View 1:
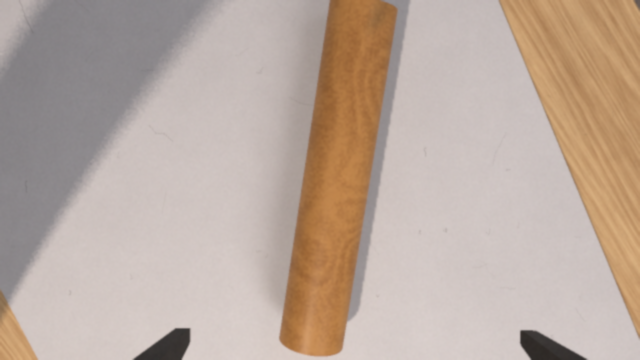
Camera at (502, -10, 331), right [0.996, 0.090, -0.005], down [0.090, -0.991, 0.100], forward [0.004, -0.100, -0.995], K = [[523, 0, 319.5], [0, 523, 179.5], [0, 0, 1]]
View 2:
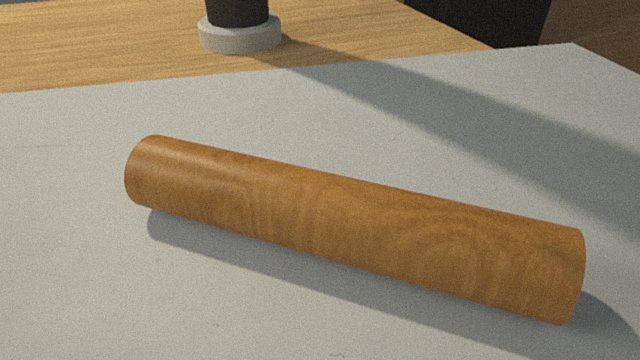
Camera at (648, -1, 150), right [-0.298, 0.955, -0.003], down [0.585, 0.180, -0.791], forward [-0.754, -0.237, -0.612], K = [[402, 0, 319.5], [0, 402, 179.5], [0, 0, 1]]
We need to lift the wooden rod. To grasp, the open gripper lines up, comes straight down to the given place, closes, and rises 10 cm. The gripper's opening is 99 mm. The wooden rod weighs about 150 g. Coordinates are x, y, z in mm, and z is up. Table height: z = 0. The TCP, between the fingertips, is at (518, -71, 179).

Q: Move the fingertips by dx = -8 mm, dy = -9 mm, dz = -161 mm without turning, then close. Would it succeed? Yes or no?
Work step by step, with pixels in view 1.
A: Open fingertips: (242, 242) and (404, 243)
Their height above the table: 18 mm
Way in: clear.
The fingers overlap it by 22 mm from their tips.
Width at the pads: 40 mm
Once gripped, the pads press on it about 10° from head-on.
Weight: about 150 g
Center of mass: (336, 179), 40 mm horizontally from the middle of where it's gripped
The pads can hold that.
Answer: Yes
